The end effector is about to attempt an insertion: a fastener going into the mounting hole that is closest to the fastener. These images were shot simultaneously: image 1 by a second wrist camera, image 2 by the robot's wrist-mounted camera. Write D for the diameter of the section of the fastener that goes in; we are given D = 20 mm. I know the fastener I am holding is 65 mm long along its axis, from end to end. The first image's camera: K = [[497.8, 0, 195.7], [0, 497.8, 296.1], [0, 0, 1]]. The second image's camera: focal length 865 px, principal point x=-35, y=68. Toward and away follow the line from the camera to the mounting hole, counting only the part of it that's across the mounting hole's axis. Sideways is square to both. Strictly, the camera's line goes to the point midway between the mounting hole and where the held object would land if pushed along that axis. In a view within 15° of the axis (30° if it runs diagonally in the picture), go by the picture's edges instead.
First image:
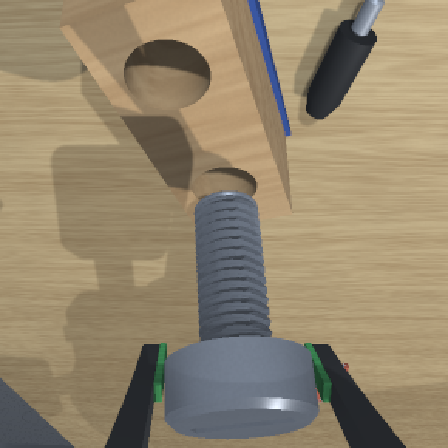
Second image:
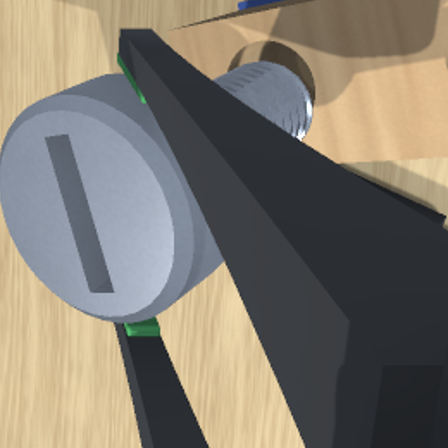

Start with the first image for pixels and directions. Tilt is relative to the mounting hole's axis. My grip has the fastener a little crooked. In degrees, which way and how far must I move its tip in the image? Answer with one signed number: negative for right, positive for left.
-2°
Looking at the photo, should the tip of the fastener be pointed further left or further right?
It should be pointed further right.
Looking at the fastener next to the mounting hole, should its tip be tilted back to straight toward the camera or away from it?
Its tip should be tilted back toward the camera.
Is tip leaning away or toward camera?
away
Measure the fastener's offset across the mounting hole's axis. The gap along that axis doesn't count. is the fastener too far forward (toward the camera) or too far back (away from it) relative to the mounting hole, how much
too far forward, 6.4 mm
